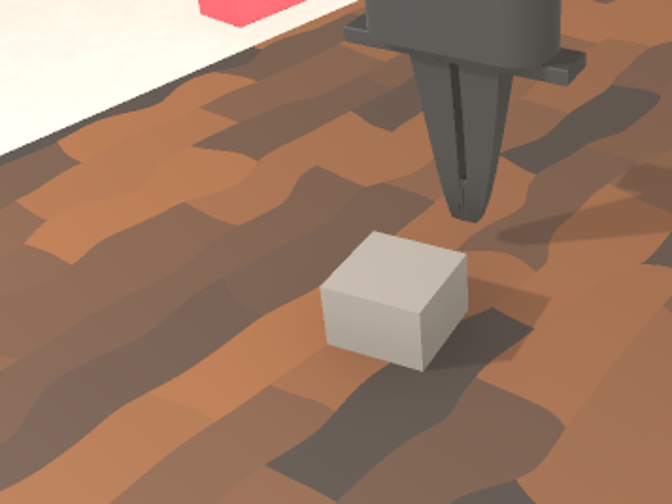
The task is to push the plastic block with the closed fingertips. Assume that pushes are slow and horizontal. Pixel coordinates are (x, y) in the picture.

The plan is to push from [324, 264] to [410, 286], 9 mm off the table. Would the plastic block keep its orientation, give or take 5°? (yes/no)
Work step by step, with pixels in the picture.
In the picture, it goes mostly right.
The center of mass is at [397, 298]. Projected to the push's height, it's at [398, 307].
The push's line passes above the center of mass.
Pushing right, above the center of mass, turns it clockwise.
Answer: no
